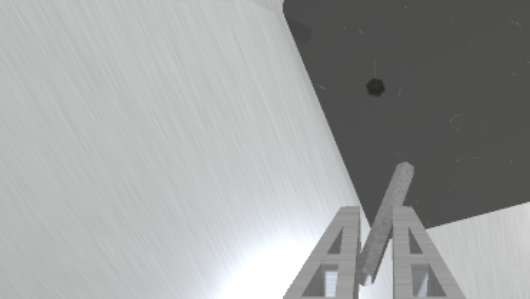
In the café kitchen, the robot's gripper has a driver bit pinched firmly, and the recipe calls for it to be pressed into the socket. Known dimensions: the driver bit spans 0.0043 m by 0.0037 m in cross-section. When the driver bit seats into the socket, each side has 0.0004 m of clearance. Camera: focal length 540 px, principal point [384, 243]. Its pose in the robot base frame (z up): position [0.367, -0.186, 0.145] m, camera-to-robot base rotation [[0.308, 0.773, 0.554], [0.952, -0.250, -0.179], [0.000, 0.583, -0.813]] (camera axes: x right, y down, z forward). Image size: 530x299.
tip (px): [405, 168]
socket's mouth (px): [375, 87]
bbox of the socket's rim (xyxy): [366, 79, 384, 96]
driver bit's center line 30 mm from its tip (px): [372, 255]
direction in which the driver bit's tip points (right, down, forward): [0.24, -0.64, 0.73]
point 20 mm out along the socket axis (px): [374, 116]
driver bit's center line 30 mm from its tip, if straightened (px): [411, 246]
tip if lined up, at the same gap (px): [373, 144]
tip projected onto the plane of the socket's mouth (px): [401, 109]
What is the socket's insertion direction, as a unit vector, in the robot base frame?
[0.00, 0.00, -1.00]
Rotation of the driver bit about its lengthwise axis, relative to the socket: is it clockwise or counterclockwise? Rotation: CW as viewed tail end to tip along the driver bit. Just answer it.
clockwise
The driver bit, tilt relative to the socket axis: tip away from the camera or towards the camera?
towards
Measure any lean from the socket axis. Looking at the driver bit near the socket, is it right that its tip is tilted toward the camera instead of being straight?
Yes
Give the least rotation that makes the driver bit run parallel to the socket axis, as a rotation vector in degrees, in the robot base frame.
[-15, -1, 0]
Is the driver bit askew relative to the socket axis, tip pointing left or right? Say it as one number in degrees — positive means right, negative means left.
14
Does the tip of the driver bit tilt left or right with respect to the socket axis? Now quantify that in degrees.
right, 14°
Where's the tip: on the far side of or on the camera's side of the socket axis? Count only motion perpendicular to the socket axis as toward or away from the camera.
far side
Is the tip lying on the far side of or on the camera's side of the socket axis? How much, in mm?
far side, 6 mm
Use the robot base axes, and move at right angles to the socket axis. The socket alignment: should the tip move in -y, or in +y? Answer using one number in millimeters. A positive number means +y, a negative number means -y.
-5
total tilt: 15°
